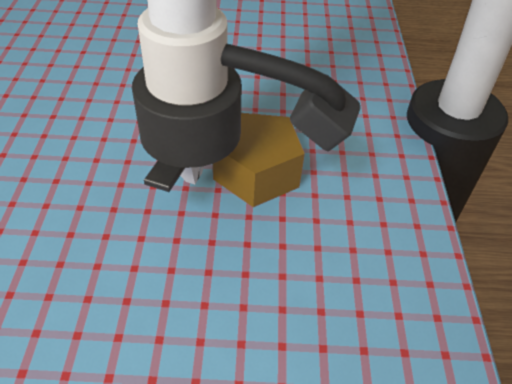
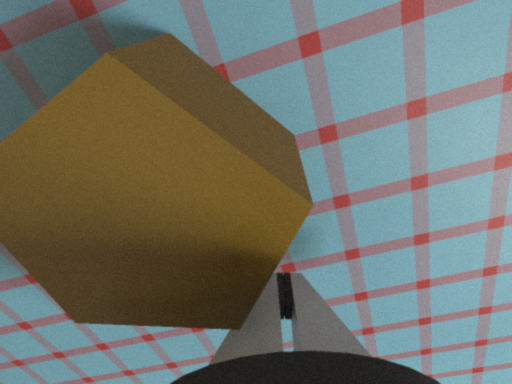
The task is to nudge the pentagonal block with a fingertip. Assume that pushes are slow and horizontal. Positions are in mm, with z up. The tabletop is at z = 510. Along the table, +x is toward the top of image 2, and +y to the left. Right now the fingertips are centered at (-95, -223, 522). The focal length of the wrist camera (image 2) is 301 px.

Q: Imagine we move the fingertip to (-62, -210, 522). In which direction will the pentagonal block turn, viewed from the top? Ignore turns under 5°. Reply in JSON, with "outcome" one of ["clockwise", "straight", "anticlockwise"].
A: {"outcome": "anticlockwise"}

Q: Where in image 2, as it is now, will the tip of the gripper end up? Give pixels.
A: (245, 207)

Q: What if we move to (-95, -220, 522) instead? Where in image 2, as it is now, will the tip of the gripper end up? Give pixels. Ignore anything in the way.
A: (275, 279)

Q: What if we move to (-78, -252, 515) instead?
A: (363, 233)
